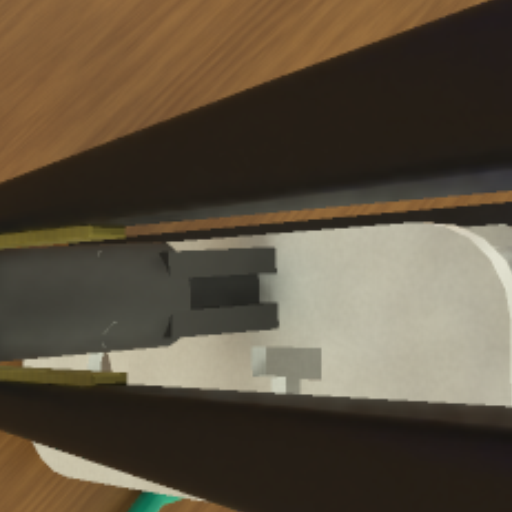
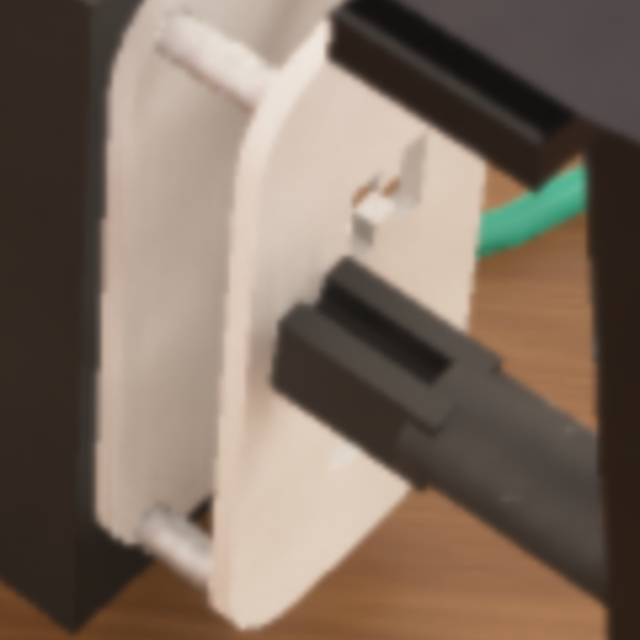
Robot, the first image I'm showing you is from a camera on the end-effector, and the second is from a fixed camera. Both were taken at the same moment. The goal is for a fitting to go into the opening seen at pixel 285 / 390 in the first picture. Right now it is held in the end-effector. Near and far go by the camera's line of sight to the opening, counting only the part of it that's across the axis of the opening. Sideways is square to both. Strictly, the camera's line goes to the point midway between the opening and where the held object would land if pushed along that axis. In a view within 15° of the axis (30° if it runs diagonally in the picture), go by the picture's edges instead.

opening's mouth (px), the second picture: (387, 199)
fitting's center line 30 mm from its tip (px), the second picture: (571, 499)
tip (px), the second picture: (306, 319)
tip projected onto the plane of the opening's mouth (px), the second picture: (295, 312)
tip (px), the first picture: (248, 288)
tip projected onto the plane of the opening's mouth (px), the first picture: (255, 288)
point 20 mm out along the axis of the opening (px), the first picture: (172, 398)
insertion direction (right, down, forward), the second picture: [-0.68, -0.46, 0.57]
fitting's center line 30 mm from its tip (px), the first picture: (64, 300)

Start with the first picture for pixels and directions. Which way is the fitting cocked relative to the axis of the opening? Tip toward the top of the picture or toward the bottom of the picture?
up

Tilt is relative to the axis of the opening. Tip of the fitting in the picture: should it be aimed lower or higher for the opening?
lower

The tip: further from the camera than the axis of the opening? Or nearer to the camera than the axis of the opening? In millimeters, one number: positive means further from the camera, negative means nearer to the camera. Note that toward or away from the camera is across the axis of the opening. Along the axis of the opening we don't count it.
+4

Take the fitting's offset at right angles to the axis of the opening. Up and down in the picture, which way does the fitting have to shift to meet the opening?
Down
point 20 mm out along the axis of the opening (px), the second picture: (558, 312)

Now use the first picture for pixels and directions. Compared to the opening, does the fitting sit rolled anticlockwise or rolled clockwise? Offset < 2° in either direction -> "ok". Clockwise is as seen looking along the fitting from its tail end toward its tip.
ok

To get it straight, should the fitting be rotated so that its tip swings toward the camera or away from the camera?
Away from the camera

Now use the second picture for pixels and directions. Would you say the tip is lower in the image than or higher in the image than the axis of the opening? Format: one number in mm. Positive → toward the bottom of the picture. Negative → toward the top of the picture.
+14

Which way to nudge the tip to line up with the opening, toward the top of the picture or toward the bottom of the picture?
up
